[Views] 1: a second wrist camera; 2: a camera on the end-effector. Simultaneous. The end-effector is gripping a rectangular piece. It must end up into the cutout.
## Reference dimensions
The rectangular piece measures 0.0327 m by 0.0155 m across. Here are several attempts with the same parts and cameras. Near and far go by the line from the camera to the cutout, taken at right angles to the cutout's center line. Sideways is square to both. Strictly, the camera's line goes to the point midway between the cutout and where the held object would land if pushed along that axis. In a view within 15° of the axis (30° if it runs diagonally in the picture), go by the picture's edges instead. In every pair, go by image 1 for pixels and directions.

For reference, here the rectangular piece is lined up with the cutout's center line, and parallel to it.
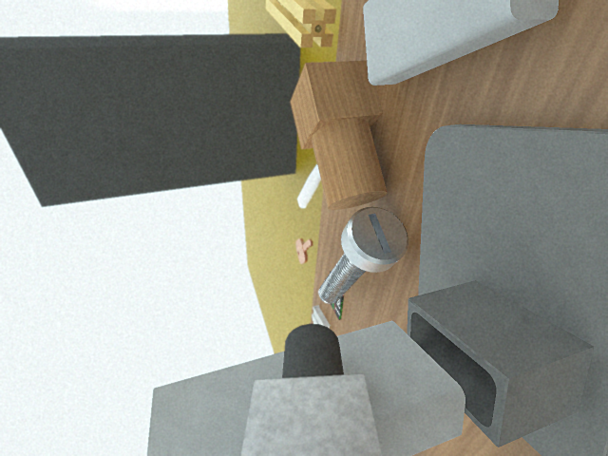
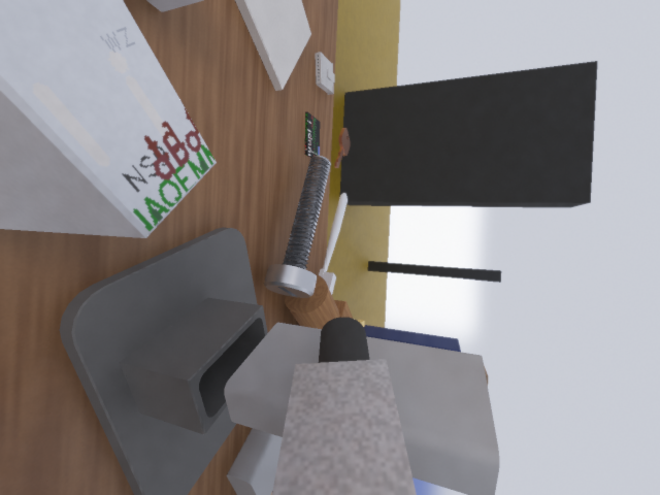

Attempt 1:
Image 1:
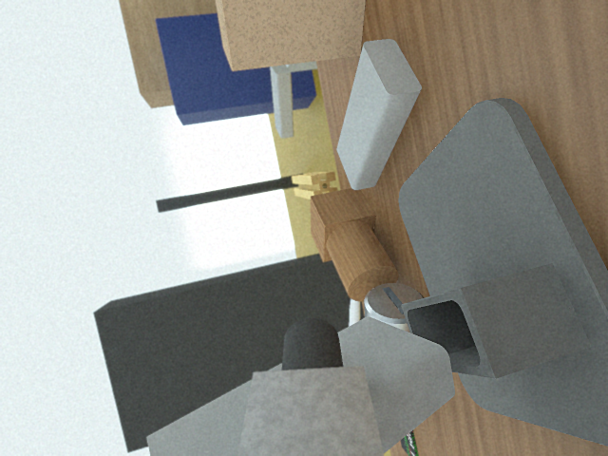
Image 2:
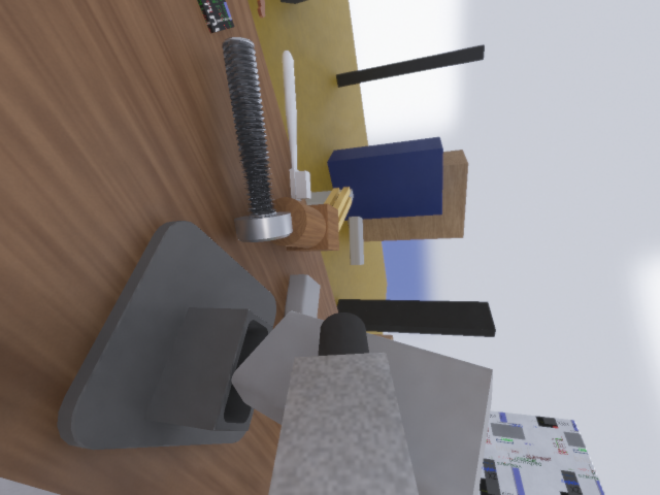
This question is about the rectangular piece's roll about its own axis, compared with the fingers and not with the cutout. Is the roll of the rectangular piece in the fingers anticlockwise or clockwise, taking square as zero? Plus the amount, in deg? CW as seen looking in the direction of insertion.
Anticlockwise, 12 degrees

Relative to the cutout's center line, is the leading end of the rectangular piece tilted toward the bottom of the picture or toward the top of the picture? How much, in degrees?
Up, 12 degrees

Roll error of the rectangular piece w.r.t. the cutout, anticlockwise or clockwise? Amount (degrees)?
Clockwise, 26 degrees

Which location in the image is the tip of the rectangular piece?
(404, 352)

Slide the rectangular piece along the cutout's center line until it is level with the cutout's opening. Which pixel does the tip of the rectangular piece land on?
(432, 344)

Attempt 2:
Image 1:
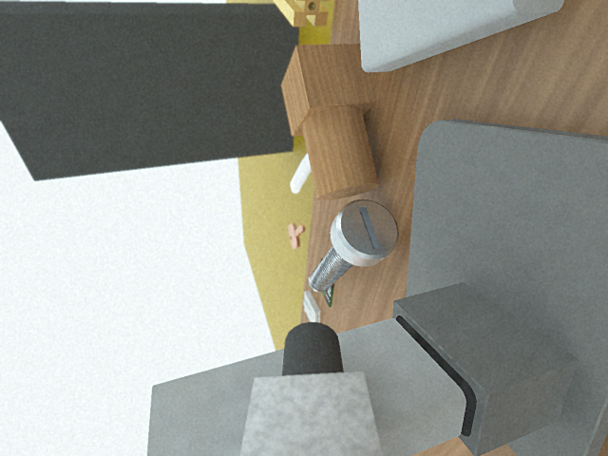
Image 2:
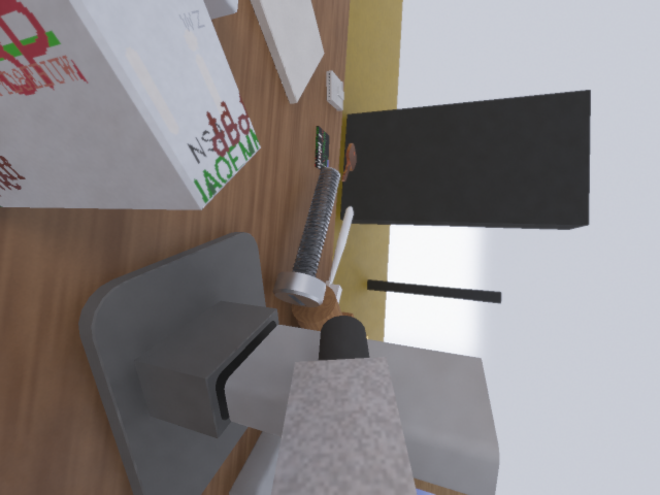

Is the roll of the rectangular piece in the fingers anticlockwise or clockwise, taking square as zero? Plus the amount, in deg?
Clockwise, 4 degrees

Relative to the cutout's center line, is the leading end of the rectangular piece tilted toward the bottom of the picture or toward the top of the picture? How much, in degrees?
0 degrees

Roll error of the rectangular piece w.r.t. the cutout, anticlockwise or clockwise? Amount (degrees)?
0 degrees

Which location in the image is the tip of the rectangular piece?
(420, 370)

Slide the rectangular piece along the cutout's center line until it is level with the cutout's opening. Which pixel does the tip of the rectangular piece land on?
(428, 367)

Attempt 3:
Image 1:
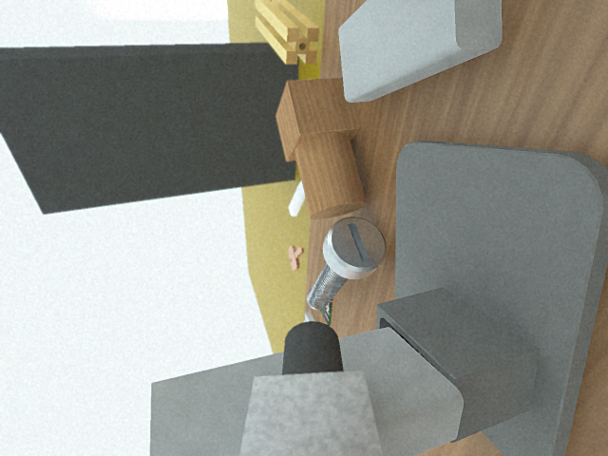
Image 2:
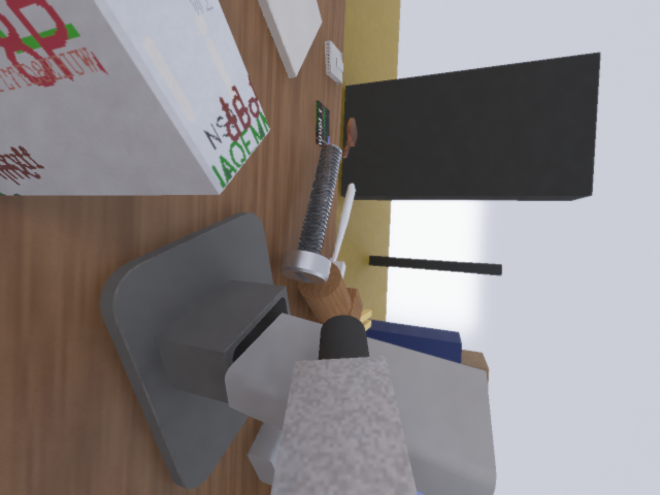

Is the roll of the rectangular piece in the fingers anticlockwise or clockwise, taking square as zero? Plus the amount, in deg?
0 degrees

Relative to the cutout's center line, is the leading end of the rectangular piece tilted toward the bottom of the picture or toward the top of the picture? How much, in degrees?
Down, 1 degree

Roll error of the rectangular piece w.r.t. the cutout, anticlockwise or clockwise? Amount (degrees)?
Clockwise, 1 degree

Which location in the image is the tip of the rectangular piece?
(416, 376)

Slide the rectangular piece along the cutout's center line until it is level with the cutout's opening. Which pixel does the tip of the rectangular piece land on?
(421, 375)
